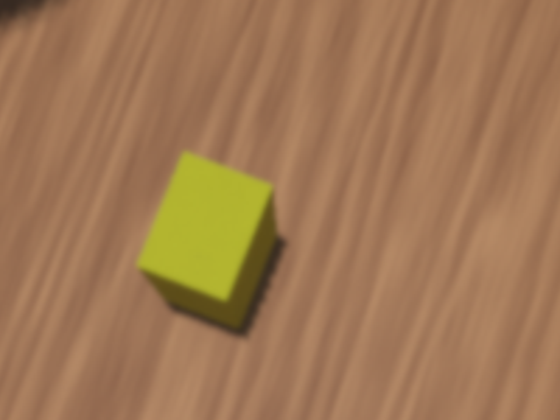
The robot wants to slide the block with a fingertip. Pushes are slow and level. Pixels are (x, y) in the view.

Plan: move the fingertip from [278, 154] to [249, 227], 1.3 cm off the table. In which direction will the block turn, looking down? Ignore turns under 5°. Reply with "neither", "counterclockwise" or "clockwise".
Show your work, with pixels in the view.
In the view, it goes mostly down.
The center of mass is at [213, 247]. Projected to the push's height, it's at [215, 252].
The push's line passes right of the center of mass.
Pushing down, right of the center of mass, turns it clockwise.
Answer: clockwise
